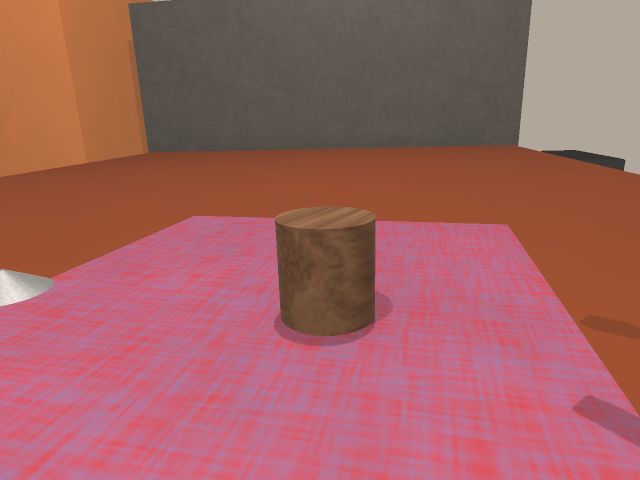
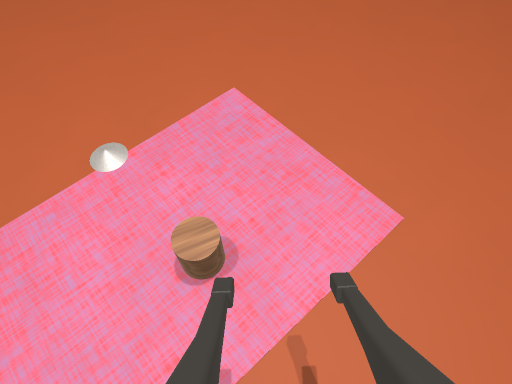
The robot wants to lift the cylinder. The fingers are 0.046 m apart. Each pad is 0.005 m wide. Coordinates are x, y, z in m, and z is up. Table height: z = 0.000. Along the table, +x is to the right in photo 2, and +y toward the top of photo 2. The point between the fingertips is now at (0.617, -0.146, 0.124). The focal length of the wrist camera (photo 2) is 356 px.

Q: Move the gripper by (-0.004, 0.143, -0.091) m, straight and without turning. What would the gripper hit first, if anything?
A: Nothing

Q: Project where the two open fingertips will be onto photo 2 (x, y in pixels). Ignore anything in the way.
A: (242, 164) and (293, 162)

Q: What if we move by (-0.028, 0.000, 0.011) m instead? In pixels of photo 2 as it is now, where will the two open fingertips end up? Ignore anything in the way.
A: (172, 277) and (272, 273)

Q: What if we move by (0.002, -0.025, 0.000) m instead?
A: (237, 340) and (341, 336)
